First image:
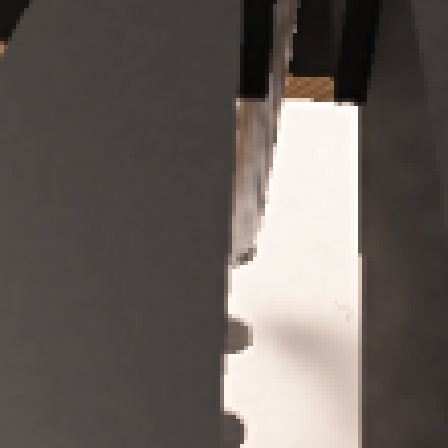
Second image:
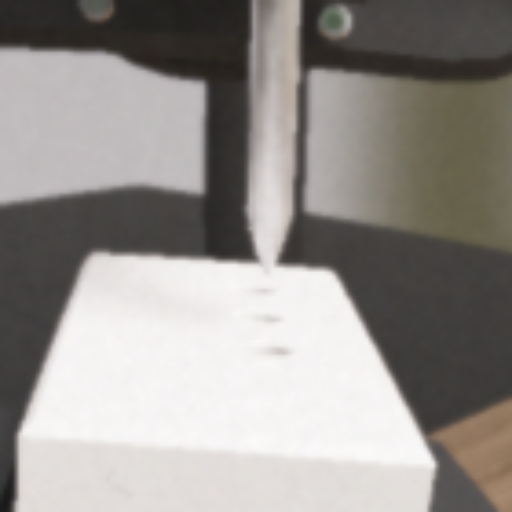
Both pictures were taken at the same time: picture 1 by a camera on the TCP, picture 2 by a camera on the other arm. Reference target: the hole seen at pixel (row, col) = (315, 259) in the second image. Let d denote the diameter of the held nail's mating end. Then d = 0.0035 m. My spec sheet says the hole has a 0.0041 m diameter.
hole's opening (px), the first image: [229, 334]
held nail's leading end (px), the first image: [234, 267]
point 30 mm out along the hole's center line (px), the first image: [247, 106]
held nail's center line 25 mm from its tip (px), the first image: [271, 33]
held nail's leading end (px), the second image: [267, 274]
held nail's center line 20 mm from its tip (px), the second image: [275, 34]
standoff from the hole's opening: 5 mm
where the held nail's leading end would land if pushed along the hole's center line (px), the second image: [262, 328]
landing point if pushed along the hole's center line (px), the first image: [232, 297]

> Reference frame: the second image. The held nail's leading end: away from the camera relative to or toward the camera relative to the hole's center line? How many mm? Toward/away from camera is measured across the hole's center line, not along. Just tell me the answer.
toward, 4 mm

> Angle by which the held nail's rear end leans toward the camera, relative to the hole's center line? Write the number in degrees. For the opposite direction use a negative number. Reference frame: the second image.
12
